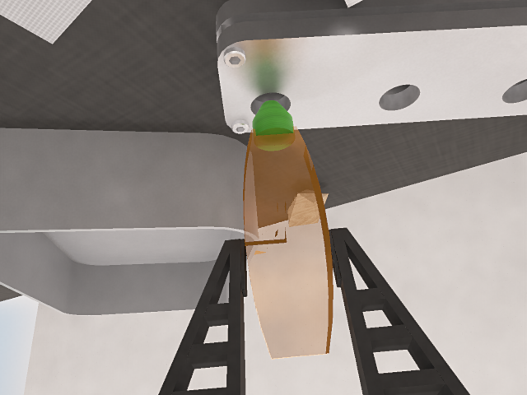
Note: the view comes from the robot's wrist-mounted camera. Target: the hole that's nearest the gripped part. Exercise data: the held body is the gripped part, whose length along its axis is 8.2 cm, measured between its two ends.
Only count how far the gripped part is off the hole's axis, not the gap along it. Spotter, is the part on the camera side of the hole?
Yes
